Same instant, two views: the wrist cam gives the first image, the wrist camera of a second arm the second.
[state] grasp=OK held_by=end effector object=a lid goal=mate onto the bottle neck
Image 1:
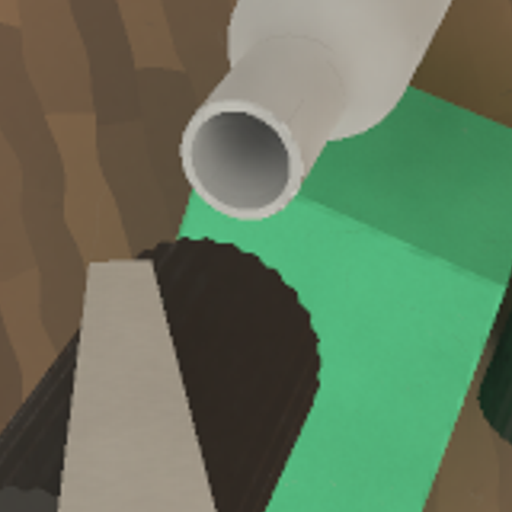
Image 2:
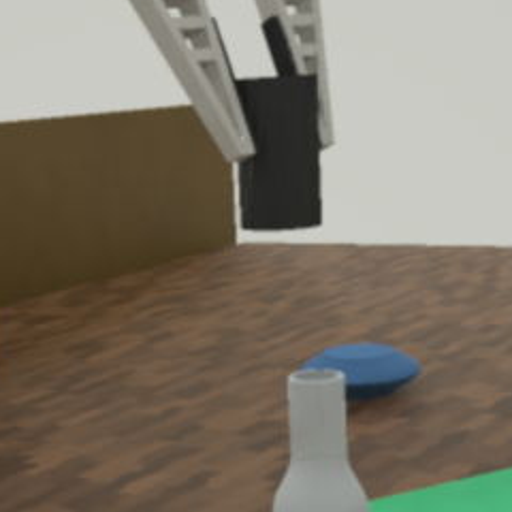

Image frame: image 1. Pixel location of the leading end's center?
(211, 344)
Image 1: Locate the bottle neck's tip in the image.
(240, 160)
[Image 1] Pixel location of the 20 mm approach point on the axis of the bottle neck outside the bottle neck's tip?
(170, 261)
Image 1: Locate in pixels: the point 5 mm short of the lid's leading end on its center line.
(190, 380)
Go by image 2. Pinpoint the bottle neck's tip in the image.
(315, 375)
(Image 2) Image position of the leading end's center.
(281, 226)
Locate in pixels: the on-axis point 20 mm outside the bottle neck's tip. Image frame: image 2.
(312, 284)
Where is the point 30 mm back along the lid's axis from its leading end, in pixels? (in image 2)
(275, 81)
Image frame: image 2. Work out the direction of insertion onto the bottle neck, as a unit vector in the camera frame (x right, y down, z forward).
[0.06, 0.96, 0.27]
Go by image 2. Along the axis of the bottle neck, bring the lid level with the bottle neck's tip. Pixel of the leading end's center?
(287, 372)
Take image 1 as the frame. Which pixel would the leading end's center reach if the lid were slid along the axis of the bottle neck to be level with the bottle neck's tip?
(317, 164)
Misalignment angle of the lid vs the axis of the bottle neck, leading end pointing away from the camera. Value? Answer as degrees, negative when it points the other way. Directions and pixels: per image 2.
0
